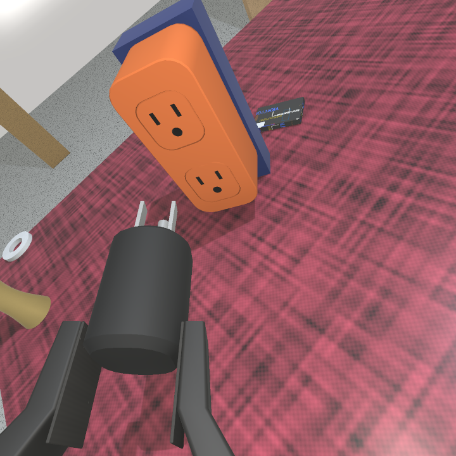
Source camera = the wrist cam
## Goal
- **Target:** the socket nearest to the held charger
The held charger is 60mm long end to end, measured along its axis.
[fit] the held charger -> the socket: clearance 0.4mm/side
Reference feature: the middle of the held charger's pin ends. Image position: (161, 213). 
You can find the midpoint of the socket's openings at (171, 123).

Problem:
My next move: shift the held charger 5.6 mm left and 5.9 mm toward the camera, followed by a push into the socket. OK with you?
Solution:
No. Swing the held charger's rear end 2 deg left and 3 deg away from the camera, pivoting on its tip. Twist it 25 deg counterclockwise, as seen from its rear end. Then make that move, and guide it straight in.

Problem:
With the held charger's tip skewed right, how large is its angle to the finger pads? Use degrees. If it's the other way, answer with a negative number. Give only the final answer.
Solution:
0
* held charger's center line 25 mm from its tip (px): (152, 263)
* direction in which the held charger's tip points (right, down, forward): [0.00, -0.79, 0.62]
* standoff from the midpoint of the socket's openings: 53.0 mm
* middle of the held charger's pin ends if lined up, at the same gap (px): (150, 201)
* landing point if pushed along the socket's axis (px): (179, 135)
